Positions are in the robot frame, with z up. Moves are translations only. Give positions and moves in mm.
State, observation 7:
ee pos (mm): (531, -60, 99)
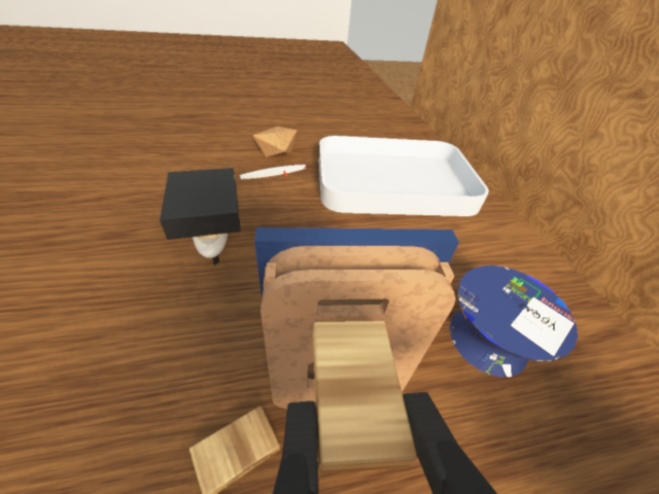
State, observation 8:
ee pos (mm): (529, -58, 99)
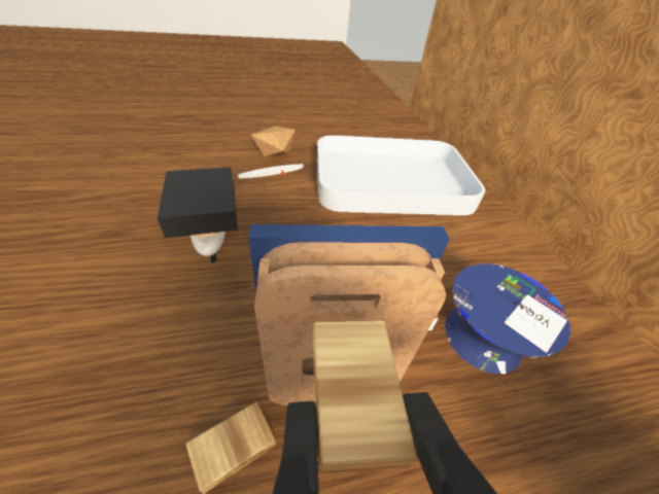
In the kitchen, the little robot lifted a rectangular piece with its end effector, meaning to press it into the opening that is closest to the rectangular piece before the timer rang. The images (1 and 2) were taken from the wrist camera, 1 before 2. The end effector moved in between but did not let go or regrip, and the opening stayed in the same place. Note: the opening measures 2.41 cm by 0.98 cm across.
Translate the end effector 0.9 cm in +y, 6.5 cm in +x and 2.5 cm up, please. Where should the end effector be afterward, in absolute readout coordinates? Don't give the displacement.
(594, -49, 124)
